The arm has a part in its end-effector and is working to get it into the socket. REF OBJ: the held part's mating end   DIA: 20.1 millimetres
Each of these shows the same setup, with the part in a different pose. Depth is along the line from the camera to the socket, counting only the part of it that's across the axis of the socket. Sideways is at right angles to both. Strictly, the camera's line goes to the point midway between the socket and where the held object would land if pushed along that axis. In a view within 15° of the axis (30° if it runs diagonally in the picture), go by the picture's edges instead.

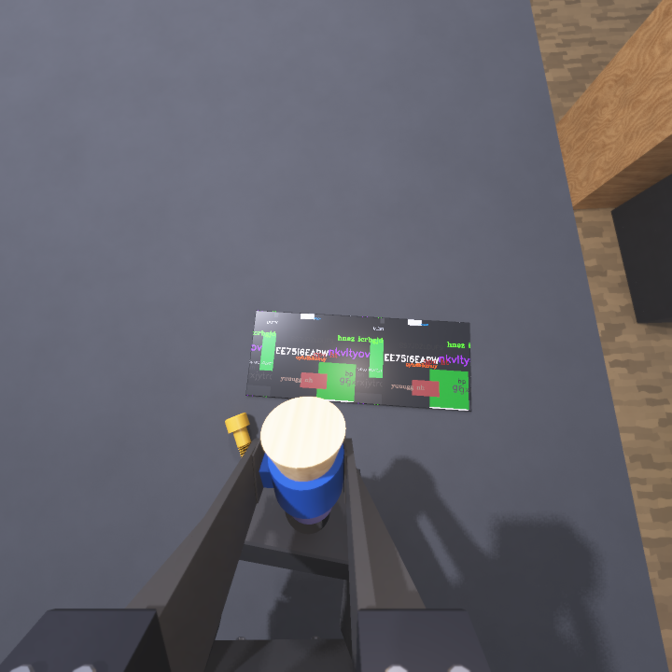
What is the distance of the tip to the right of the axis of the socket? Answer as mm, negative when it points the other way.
-0.2

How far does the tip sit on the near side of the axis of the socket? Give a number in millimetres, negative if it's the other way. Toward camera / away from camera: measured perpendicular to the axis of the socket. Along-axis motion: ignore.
+0.3

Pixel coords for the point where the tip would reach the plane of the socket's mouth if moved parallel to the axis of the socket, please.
(307, 506)

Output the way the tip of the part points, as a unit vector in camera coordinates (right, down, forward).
[0.00, 0.86, 0.52]

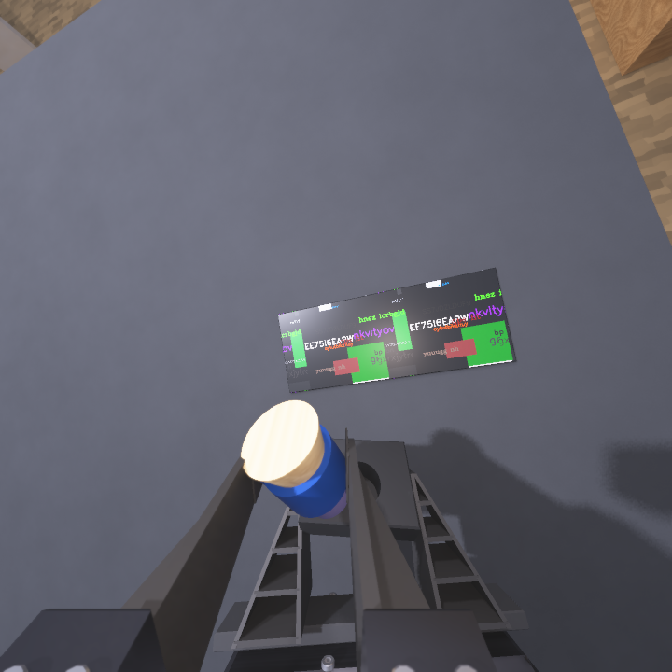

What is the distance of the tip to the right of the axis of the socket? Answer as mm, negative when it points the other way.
-13.5

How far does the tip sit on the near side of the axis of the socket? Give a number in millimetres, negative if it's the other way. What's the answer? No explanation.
+9.6

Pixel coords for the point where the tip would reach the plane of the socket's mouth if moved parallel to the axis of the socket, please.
(329, 502)

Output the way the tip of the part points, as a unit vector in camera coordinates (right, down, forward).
[0.34, 0.76, 0.55]

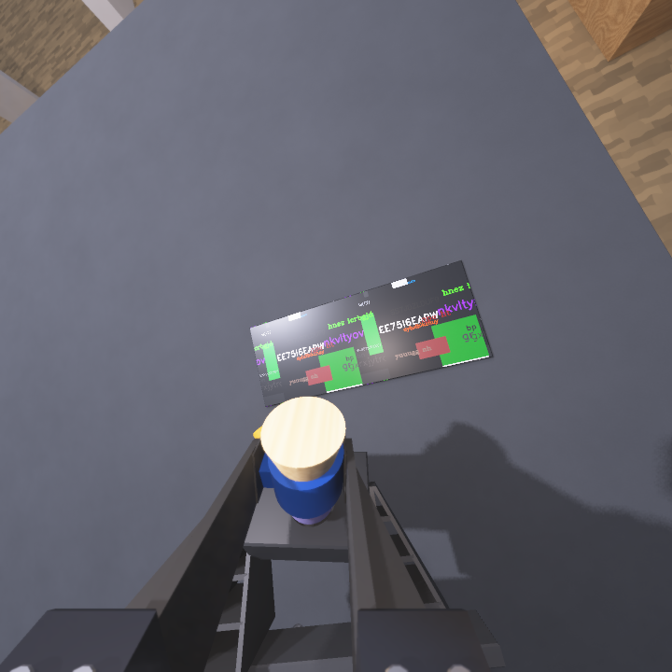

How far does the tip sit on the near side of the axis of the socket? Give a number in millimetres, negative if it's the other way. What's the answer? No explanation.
+2.4

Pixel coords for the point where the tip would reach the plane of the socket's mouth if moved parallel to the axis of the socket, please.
(313, 505)

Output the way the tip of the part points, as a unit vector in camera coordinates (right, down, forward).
[0.00, 0.86, 0.52]

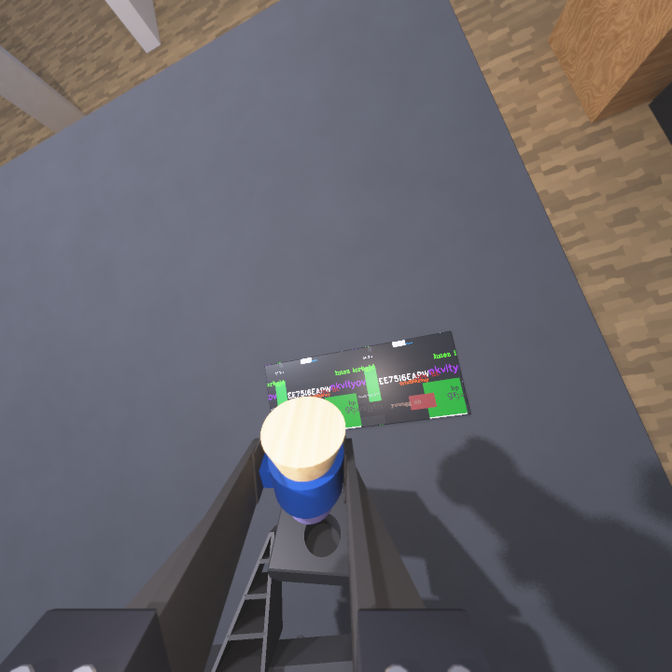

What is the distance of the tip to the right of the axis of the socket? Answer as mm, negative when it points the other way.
-4.1

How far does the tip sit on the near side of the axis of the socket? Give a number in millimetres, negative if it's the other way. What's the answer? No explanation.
+6.4

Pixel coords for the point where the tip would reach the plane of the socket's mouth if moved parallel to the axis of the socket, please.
(316, 548)

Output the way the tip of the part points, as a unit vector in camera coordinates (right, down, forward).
[0.00, 0.86, 0.52]

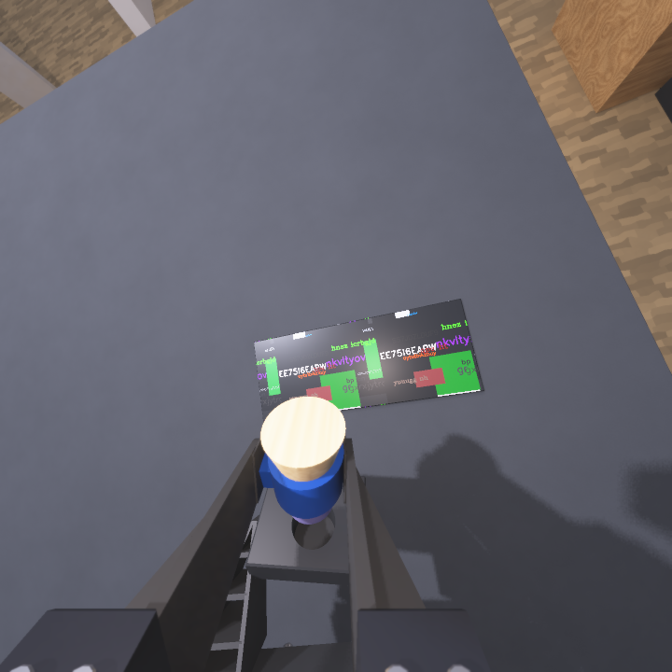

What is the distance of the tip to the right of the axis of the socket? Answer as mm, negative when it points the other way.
0.0

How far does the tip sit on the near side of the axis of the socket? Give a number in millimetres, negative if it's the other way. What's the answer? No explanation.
0.0

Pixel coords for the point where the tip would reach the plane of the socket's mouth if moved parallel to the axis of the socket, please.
(313, 522)

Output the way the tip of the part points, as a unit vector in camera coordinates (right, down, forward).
[0.00, 0.86, 0.52]

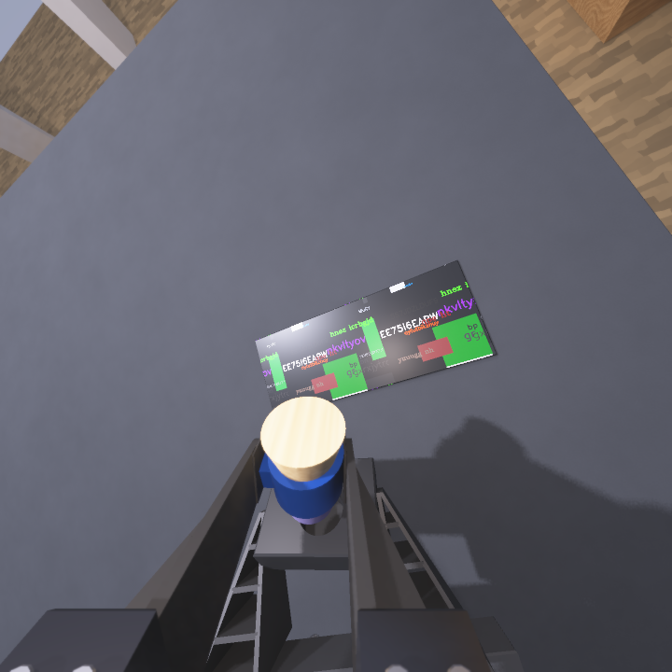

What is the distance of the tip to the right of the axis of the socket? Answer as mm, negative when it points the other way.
-1.9

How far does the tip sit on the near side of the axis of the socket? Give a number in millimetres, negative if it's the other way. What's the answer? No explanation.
+0.3

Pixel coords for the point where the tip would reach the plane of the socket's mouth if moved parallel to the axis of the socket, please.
(316, 511)

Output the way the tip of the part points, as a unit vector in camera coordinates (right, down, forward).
[0.00, 0.86, 0.52]

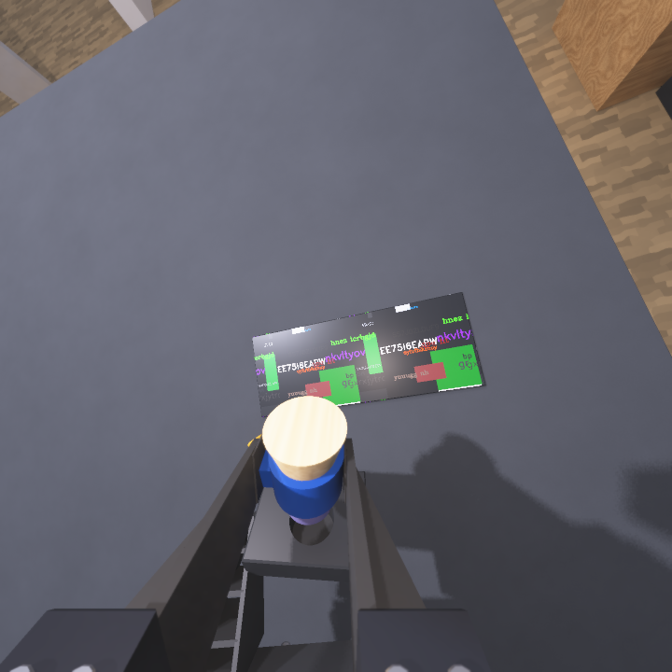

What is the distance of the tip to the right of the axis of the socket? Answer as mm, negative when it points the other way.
-0.1

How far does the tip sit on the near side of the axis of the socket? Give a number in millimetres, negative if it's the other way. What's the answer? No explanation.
+0.1

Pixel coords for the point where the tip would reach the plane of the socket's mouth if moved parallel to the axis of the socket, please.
(311, 517)

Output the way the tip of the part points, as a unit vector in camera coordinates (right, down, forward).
[-0.02, 0.86, 0.50]

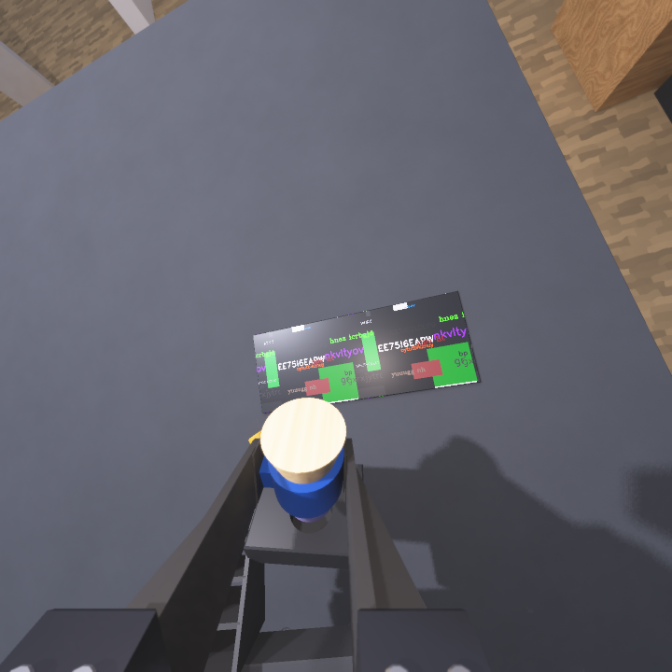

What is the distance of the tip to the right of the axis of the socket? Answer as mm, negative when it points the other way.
+0.5

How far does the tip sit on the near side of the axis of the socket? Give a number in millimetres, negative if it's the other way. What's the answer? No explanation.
+3.5

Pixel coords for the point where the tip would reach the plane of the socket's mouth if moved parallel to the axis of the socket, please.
(313, 515)

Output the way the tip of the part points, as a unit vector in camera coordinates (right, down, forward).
[-0.01, 0.84, 0.55]
